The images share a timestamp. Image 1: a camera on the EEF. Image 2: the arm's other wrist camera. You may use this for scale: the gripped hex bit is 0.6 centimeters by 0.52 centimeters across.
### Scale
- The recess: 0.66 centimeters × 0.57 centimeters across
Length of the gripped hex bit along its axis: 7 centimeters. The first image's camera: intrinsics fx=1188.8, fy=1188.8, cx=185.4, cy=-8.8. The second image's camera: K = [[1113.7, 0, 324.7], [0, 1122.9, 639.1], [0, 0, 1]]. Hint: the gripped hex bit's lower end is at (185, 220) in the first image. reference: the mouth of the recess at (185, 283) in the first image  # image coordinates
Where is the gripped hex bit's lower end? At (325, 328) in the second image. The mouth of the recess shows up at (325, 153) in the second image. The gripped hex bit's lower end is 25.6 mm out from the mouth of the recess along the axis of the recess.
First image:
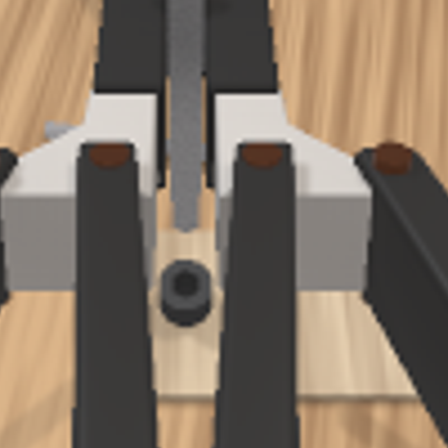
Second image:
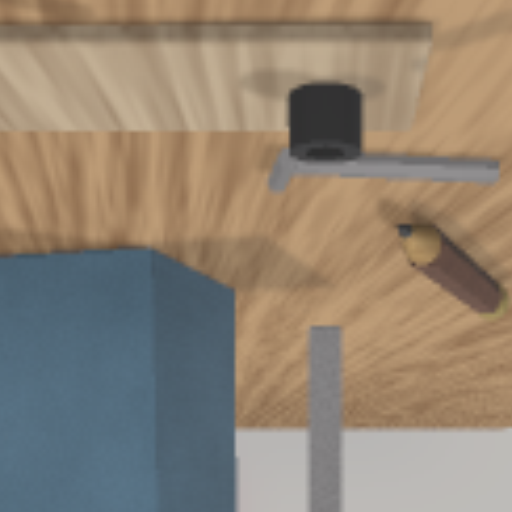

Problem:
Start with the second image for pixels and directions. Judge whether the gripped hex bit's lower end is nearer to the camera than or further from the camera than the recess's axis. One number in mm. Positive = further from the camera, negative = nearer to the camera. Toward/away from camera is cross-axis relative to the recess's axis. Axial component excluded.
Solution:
0.1

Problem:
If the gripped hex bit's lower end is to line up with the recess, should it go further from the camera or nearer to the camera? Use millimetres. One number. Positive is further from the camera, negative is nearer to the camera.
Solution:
-0.1

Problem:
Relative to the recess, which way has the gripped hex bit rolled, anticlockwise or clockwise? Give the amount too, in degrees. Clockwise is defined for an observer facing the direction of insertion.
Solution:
Unclear from this view: somewhere between 14° clockwise and 24° anticlockwise. A closer look or another angle would help.

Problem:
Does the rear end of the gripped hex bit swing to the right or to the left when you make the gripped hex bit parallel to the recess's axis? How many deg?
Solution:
0°
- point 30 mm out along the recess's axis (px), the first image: (185, 209)
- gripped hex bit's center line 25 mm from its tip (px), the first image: (185, 147)
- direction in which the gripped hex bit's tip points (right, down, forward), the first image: [0.00, 0.65, 0.76]
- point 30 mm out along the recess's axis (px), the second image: (325, 357)
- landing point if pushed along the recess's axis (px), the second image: (324, 153)
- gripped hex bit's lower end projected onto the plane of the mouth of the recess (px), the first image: (186, 283)
